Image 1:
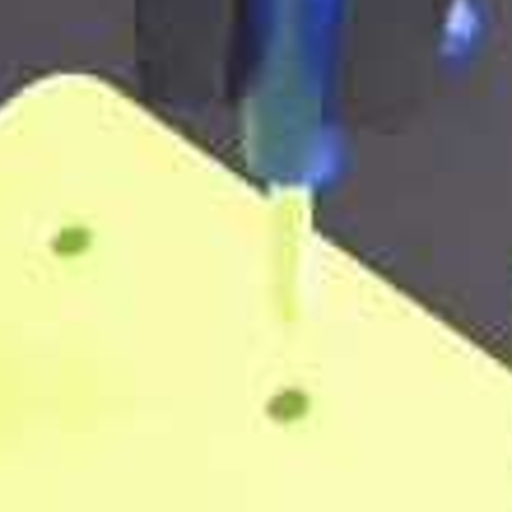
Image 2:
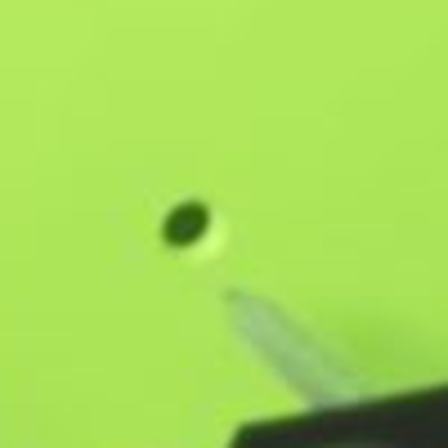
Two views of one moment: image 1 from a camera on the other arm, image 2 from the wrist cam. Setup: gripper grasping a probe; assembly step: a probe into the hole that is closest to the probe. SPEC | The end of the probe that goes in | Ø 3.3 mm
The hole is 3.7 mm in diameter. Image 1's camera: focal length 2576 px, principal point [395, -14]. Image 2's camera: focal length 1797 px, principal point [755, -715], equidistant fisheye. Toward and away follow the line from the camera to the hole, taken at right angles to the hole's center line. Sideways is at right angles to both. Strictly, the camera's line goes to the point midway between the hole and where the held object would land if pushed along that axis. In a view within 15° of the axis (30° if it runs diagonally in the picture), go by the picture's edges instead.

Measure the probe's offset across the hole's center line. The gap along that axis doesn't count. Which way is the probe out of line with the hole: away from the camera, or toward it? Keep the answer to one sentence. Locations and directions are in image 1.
It is out of line away from the camera.
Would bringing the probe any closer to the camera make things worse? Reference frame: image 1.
No
